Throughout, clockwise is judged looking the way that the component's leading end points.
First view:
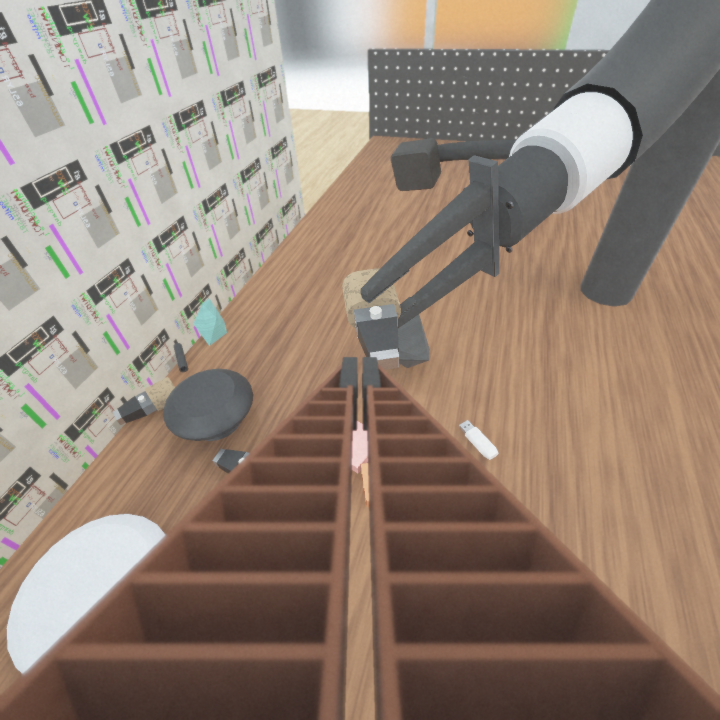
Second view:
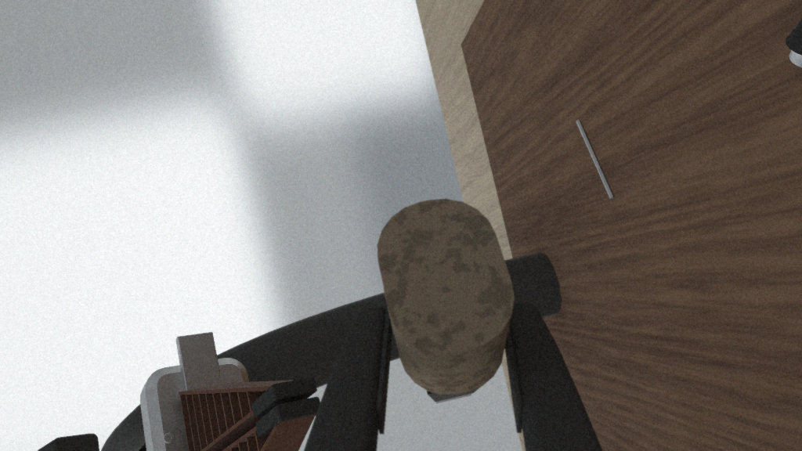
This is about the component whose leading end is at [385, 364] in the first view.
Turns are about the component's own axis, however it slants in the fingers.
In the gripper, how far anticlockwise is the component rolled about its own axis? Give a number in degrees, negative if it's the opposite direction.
12.2

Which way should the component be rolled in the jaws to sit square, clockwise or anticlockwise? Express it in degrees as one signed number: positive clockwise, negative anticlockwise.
12.2
